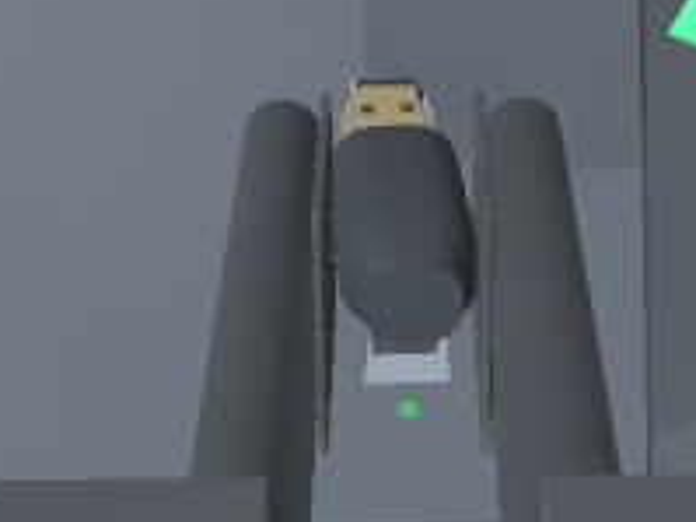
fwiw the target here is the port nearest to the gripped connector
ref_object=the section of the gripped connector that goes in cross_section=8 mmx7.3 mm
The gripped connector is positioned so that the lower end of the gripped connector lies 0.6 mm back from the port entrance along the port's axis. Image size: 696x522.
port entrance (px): (386, 118)
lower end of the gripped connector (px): (383, 121)
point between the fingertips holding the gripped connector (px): (403, 203)
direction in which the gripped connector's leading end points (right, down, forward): [-0.07, -0.43, 0.90]
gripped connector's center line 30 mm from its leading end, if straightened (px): (364, 278)
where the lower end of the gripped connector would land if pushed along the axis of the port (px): (384, 119)

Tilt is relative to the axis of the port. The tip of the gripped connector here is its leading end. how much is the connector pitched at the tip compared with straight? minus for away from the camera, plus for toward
-3°

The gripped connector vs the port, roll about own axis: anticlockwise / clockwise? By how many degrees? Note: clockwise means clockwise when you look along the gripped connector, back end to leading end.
clockwise, 3°

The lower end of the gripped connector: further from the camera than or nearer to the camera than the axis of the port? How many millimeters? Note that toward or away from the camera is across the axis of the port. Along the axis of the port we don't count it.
further, 0.1 mm
